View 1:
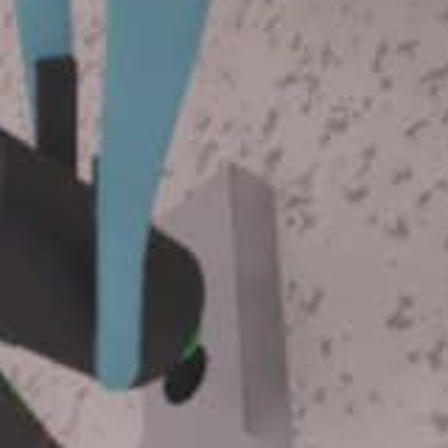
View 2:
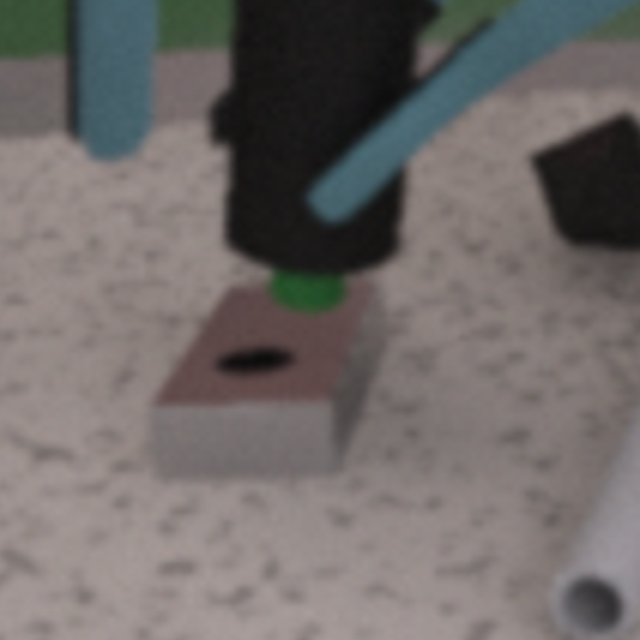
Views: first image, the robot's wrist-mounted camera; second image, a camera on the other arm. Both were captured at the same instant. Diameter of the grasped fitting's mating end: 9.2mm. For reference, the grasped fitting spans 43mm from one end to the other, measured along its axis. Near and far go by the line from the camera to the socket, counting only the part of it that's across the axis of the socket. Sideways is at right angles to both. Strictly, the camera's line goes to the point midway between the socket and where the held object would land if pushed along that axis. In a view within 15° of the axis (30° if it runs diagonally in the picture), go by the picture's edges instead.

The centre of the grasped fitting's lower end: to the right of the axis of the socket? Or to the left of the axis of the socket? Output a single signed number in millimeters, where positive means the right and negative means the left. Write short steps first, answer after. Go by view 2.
Tip at (307, 295), socket at (254, 361)
Gap along the axis ≈ 8.2 mm
Pushed straight in, it lands at (313, 360)
Its miss has a component of 58.5 px to the right
Scale that way ≈ 8.28 px/mm
Offset = 58.5 / 8.28 = 7.1 mm
Answer: 7.1

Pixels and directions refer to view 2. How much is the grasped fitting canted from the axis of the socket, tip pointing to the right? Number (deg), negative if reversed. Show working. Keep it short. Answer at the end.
Tip at (307, 295)
30 mm back along its center line: (323, 60)
If it were straight, that would be at (282, 50)
The difference has a component of 38.8 px to the right
At about 8.8 px/mm, that's 38.8 / 8.8 = 4.4 mm
Its tail end leans asin(4.4 / 30) = 8° that way, so its tip points to the left
Answer: -8

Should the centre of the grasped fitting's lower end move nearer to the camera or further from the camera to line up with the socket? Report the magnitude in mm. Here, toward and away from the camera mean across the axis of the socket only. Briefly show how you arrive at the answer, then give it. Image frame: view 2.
View 2: tip at (307, 295), socket at (254, 361)
View 1: tip at (176, 332), socket at (184, 373)
Let g be the gap along the axis, d the offset away from view 2's camera, and s the offset to the right in view 2
s ≈ 7.1 mm
In view 2 it looks 7.2 mm out along the axis: 0.94 g + 0.33 d - 0.01 s = 7.2
In view 1 it looks -4.6 mm across the axis (down is positive): -0.6 d - 0.8 s = -4.6
Solving: g = 8.4 mm, d = -1.8 mm
Answer: 1.8 mm further

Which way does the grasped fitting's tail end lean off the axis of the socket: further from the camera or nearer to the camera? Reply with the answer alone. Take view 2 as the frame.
Nearer
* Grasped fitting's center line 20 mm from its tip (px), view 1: (79, 280)
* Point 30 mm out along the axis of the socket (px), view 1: (16, 296)
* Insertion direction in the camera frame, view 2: [0.13, 0.93, 0.35]
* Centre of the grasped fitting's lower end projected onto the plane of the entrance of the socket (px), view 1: (219, 353)
